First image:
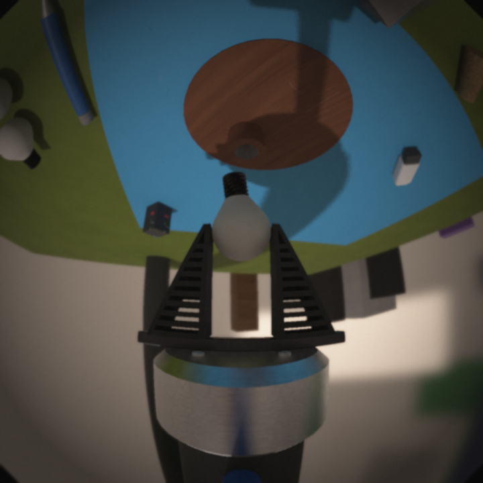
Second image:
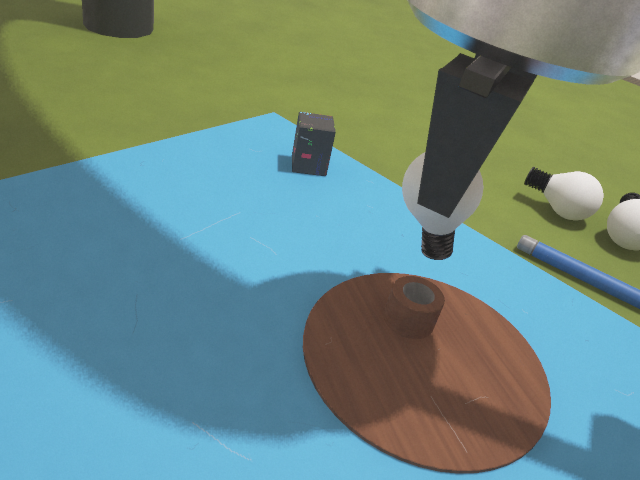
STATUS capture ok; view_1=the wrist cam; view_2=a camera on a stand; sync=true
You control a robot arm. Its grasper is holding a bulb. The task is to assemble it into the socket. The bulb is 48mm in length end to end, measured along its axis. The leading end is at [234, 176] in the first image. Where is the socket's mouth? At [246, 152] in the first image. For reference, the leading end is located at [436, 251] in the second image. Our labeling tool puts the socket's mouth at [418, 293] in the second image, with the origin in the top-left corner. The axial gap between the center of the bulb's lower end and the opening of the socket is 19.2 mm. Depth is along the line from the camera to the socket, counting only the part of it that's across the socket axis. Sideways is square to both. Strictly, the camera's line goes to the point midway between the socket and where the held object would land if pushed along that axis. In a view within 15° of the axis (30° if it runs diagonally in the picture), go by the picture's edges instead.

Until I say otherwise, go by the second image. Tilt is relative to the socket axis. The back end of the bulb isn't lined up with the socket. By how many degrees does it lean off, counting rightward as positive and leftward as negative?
-12°

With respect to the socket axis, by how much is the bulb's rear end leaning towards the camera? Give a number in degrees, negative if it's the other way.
6

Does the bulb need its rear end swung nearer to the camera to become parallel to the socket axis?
no

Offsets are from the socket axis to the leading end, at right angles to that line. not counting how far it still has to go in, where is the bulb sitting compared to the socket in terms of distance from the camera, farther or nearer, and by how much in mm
farther, 7.7 mm

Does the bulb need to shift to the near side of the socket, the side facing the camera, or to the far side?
near
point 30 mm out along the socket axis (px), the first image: [248, 192]
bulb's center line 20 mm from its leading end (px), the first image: [238, 209]
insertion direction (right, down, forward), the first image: [-0.02, -0.95, 0.31]
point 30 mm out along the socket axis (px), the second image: [438, 239]
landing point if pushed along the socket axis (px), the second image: [424, 284]
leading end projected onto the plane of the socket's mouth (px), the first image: [234, 152]

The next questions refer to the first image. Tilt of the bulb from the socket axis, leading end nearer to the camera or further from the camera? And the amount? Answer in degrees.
12° nearer

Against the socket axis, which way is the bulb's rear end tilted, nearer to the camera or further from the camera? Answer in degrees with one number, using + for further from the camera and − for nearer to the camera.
12
